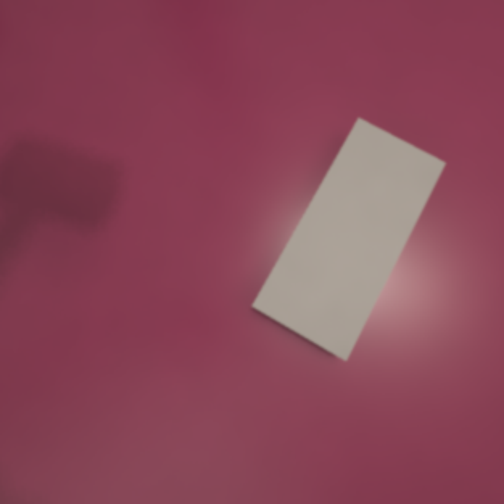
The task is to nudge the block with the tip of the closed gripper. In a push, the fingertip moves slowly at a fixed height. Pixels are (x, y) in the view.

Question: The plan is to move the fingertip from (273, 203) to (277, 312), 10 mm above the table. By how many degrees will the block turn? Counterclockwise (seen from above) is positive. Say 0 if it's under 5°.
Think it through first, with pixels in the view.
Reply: In the view, it goes mostly down.
The center of mass is at (349, 236).
The push's line passes left of the center of mass.
Pushing down, left of the center of mass, turns it counterclockwise.
Answer: 12
